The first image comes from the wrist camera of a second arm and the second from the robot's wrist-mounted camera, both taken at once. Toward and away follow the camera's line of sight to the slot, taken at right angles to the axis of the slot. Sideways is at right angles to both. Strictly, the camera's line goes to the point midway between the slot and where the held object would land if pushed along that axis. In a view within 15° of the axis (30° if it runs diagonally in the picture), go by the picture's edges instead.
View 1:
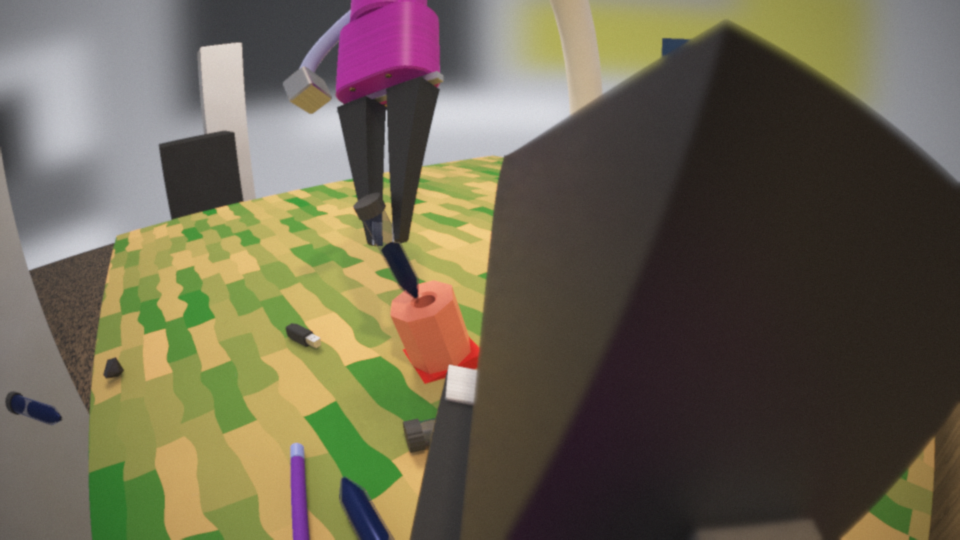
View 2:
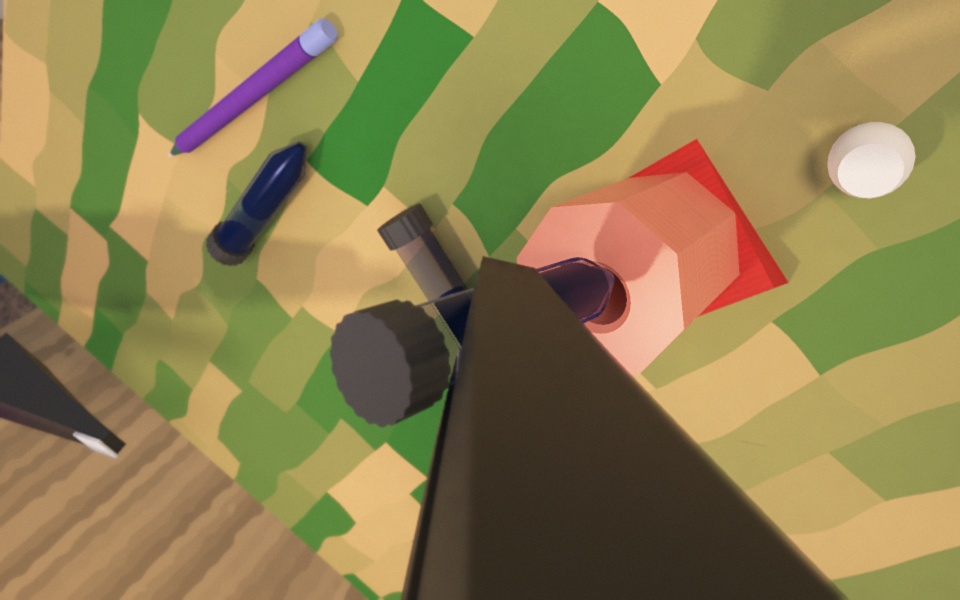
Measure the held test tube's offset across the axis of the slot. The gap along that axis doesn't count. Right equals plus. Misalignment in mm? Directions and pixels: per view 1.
-4.5 mm
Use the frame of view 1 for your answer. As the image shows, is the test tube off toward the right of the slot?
No
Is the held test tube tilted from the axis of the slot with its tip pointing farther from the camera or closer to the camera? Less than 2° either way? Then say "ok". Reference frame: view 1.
ok
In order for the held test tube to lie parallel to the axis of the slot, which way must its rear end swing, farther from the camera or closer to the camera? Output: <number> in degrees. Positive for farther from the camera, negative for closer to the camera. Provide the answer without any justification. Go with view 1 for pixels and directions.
+1
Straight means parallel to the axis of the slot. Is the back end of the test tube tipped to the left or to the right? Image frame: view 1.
left
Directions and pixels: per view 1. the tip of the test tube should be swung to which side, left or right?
left
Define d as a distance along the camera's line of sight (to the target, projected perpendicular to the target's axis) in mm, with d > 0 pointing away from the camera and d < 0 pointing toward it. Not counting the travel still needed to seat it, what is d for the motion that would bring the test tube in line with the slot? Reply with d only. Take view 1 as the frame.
-6.0
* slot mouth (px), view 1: (423, 299)
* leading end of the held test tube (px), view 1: (416, 297)
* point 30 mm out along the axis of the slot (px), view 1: (411, 266)
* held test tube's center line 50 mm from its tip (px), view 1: (388, 244)
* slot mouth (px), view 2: (594, 297)
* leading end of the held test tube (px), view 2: (608, 278)
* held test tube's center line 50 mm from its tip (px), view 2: (496, 320)
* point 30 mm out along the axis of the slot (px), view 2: (540, 334)
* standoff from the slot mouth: 0.4 mm
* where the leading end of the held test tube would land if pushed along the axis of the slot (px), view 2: (608, 278)
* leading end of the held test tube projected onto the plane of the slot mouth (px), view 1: (416, 297)
